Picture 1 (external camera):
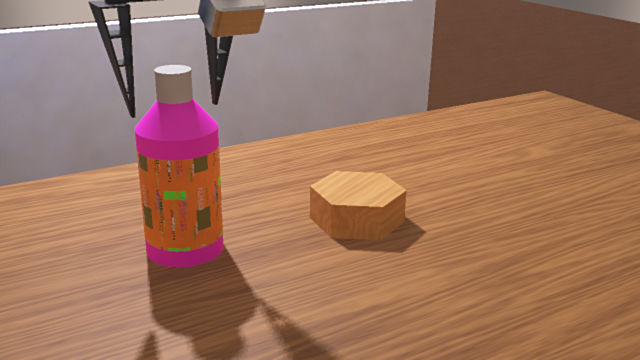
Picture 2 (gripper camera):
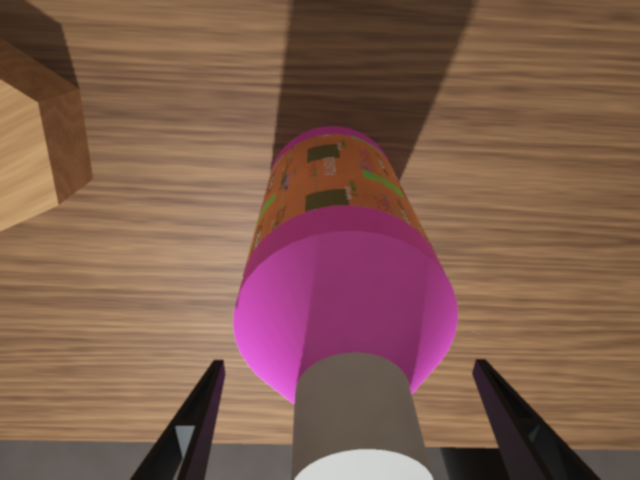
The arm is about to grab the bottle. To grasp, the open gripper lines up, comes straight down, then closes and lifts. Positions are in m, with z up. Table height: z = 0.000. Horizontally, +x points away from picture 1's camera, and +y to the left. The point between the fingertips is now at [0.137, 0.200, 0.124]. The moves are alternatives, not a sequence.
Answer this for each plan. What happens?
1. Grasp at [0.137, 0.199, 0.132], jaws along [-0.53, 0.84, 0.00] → It's held firmly, and lifts cleanly.
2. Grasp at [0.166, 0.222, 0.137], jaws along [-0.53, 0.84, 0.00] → The fingers miss it, and close on air.
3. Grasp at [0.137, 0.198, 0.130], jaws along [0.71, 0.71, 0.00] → It's held firmly, and lifts cleanly.
